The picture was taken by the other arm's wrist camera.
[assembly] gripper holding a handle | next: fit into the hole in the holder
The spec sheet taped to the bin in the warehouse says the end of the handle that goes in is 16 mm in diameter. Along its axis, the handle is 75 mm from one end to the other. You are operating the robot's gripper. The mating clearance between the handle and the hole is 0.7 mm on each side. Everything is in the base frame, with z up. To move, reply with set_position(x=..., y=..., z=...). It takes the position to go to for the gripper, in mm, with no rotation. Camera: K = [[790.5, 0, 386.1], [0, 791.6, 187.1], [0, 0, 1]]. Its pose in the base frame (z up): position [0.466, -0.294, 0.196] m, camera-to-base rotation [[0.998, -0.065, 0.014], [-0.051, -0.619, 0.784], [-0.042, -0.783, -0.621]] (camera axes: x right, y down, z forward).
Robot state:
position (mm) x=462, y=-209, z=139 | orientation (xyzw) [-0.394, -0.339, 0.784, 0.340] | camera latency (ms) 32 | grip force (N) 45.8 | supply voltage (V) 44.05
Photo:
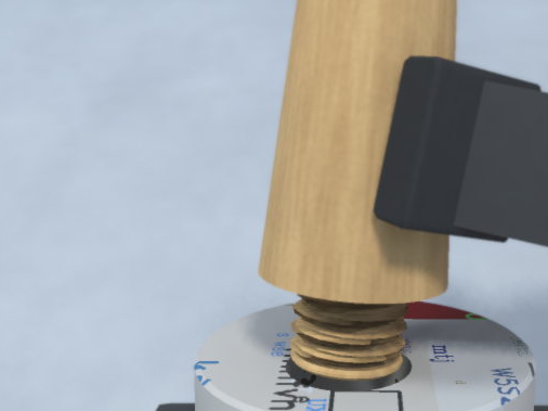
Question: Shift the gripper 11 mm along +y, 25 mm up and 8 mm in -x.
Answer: set_position(x=454, y=-198, z=164)
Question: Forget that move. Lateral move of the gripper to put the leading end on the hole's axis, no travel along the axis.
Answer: set_position(x=462, y=-209, z=139)
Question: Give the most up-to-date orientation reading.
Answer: [-0.394, -0.339, 0.784, 0.340]
